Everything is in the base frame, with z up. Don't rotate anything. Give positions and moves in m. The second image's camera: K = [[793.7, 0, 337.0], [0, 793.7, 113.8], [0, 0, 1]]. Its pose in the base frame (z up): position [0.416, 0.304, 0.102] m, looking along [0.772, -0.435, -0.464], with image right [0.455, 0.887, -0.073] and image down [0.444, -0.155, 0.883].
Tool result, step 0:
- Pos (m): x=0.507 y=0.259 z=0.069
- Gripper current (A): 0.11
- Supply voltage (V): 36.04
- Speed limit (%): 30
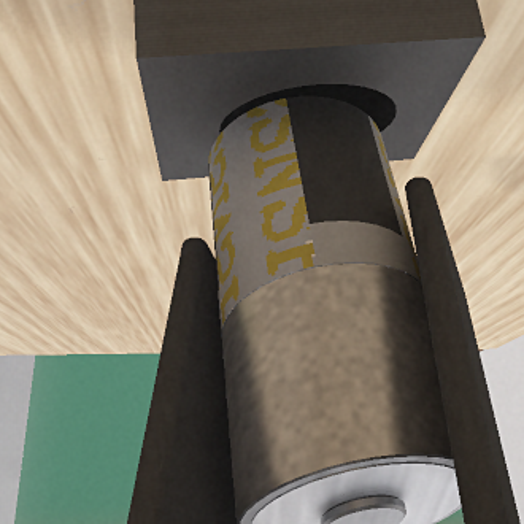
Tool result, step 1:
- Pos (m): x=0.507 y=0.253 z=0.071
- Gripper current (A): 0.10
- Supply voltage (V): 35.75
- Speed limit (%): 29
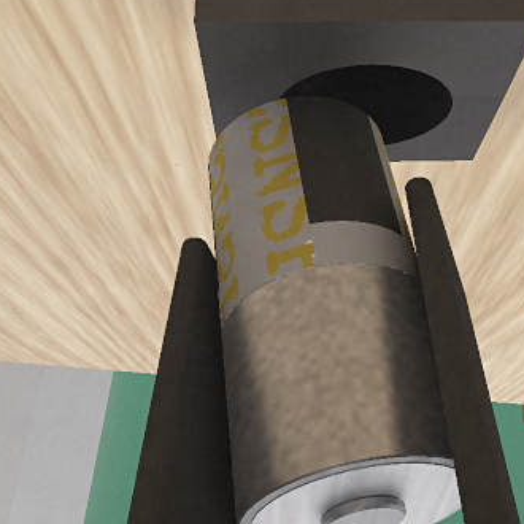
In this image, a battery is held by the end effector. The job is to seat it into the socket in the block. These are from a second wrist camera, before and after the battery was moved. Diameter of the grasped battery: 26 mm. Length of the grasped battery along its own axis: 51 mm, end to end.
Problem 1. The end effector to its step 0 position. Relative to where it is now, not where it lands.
x=0.000 y=0.006 z=-0.002
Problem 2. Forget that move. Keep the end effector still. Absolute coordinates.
x=0.507 y=0.253 z=0.071
